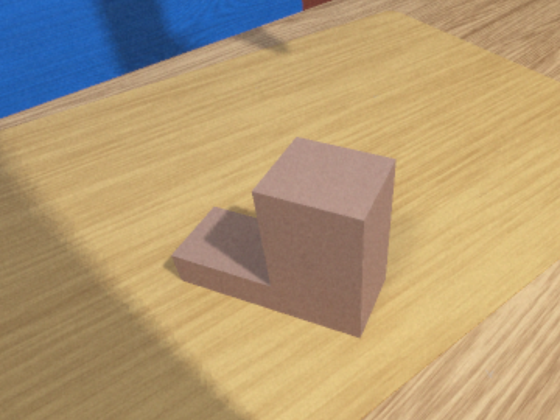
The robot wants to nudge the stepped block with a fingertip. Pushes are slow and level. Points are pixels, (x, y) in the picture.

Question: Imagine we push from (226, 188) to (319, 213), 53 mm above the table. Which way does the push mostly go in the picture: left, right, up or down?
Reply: right

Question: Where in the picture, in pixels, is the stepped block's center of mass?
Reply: (307, 246)

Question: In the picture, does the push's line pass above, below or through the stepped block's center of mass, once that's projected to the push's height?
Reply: Below it

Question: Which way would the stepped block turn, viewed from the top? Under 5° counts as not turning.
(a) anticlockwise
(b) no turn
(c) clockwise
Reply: a
